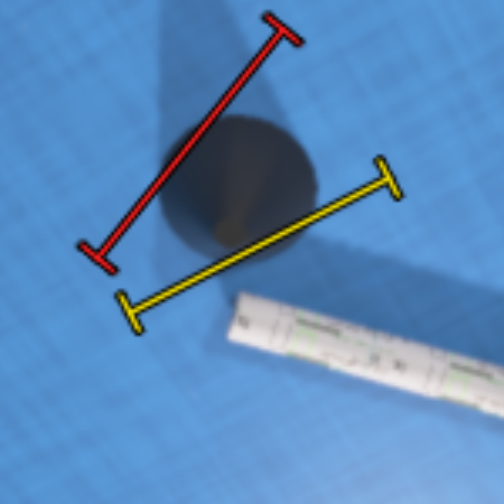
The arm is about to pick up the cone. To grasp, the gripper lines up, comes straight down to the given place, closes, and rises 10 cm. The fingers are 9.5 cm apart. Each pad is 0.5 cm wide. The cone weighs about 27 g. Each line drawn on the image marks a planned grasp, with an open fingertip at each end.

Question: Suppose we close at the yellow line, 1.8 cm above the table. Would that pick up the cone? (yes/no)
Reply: no
